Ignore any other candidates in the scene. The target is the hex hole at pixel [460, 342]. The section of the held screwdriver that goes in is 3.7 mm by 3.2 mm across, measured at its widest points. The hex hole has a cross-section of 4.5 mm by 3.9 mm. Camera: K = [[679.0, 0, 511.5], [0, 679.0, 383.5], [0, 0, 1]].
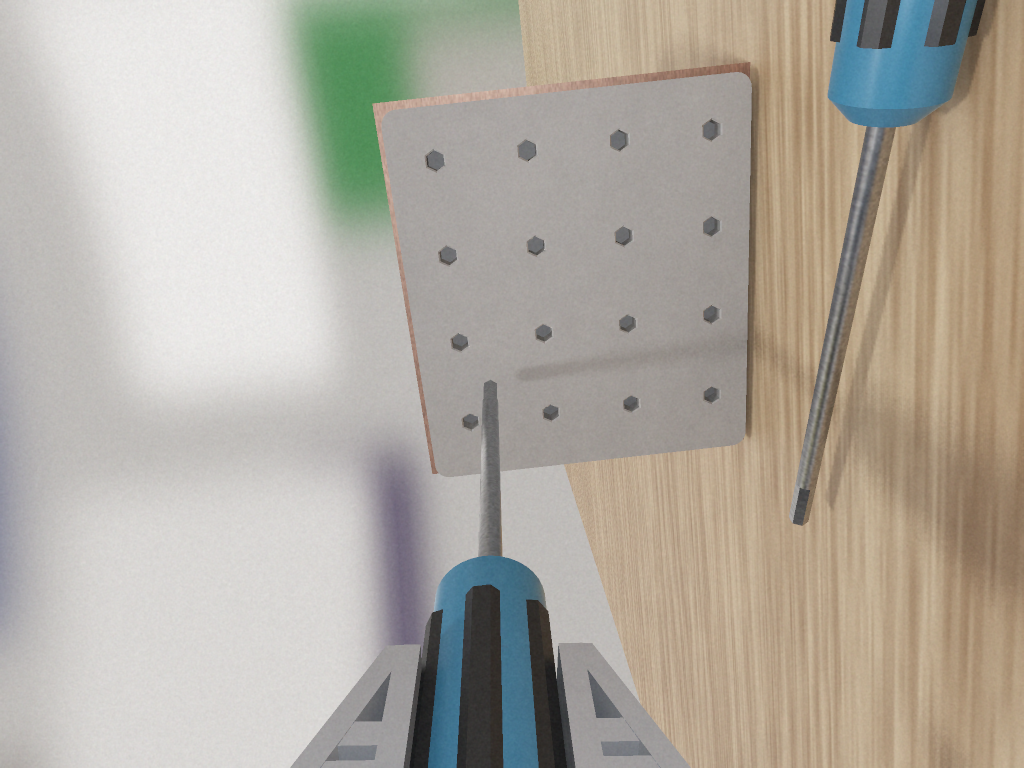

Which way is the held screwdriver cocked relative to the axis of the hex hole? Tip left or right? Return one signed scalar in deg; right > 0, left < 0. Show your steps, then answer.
Tip at [490, 386]
50 mm back along its center line: [490, 489]
If it were straight, that would be at [493, 485]
The difference has a component of 3.3 px left
At about 5.67 px/mm, that's 3.3 / 5.67 = 0.6 mm
Its tail end leans asin(0.6 / 50) = 1° that way, so its tip points right
Final answer: 1
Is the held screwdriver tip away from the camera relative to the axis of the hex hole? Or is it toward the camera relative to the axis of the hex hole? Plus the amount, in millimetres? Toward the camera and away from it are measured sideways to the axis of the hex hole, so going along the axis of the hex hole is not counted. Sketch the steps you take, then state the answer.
Tip at [490, 386], hex hole at [460, 342]
Gap along the axis ≈ 4.6 mm
Pushed straight in, it lands at [490, 380]
Its miss has a component of 36.2 px away from the camera
Scale that way ≈ 3.82 px/mm
Offset = 36.2 / 3.82 = 9.5 mm
Final answer: away, 9.5 mm
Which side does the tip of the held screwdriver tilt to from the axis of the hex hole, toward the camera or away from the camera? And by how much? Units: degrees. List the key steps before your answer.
Tip at [490, 386]
50 mm back along its center line: [490, 489]
If it were straight, that would be at [493, 485]
The difference has a component of 4.2 px away from the camera
At about 5.03 px/mm, that's 4.2 / 5.03 = 0.8 mm
Its tail end leans asin(0.8 / 50) = 1° that way, so its tip points toward the camera
Final answer: toward, 1°
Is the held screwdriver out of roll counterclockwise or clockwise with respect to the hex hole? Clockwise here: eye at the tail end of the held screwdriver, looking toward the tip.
clockwise
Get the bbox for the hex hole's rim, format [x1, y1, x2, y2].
[451, 334, 468, 351]
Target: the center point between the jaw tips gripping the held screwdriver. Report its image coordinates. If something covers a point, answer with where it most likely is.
[489, 671]
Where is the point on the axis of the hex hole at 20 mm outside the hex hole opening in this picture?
[457, 369]
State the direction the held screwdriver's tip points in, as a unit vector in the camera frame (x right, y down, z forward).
[-0.03, -0.36, 0.93]
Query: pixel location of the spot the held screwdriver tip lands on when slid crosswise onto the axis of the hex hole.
[459, 348]
